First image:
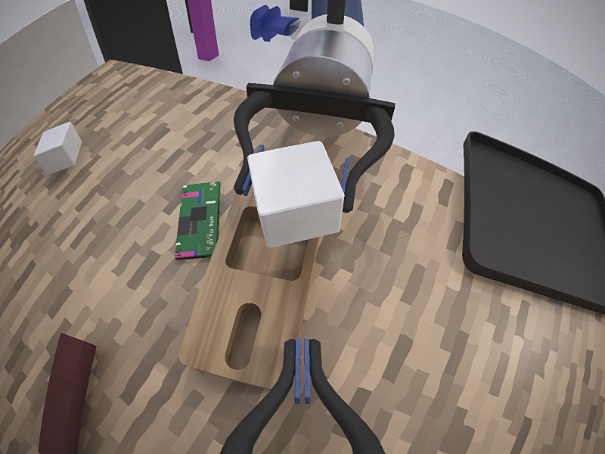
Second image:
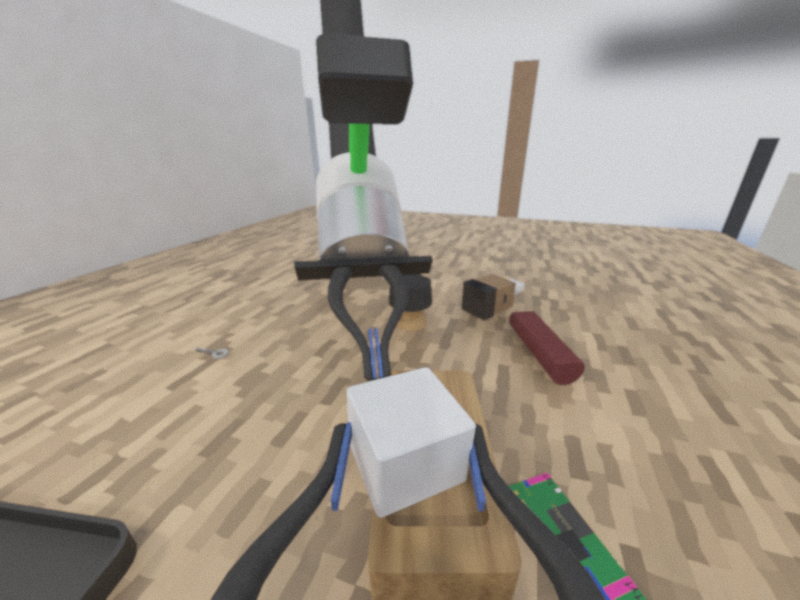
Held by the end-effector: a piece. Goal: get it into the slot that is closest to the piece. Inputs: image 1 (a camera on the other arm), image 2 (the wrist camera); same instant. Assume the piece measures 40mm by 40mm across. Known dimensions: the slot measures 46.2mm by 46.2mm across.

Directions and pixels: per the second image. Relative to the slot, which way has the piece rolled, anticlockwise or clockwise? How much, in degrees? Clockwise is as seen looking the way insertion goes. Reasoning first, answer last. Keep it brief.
Across its leading end, its midline runs from (362, 474) to (442, 445)
Matched to the slot, that would run from (360, 457) to (448, 460)
So it's rolled about 25° anticlockwise
Final answer: 25 deg anticlockwise
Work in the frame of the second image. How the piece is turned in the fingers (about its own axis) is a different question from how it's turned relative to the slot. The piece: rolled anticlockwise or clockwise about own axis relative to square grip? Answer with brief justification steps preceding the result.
Across its leading end, its midline runs from (362, 474) to (442, 445)
Square in the fingers, that would run from (360, 457) to (448, 460)
So it's rolled about 25° anticlockwise
Final answer: Anticlockwise
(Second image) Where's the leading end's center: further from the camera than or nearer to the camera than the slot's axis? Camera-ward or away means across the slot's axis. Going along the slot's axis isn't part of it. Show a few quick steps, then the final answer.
The second image: leading end at (404, 459), slot at (434, 477)
The first image: leading end at (295, 210), slot at (269, 240)
Let g be the gap along the axis, d the offset away from the second image's camera, and s the offset to the right in the second image
s ≈ -14.0 mm
In the second image it looks 5.9 mm out along the axis: 0.6 g + 0.8 d + 0.05 s = 5.9
In the first image it looks 14.6 mm out along the axis: 0.5 g - 0.79 d + 0.36 s = 14.6
Solving: g = 23.9 mm, d = -9.7 mm
Final answer: Nearer
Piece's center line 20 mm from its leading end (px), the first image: (294, 188)
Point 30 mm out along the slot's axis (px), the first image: (265, 213)
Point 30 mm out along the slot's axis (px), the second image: (436, 433)
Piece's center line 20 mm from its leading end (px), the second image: (406, 425)
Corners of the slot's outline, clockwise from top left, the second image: (389, 439), (472, 439), (491, 526), (384, 526)
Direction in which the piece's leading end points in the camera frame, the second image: [-0.05, 0.91, 0.42]
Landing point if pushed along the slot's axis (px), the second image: (404, 495)
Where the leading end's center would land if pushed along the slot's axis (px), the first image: (295, 232)
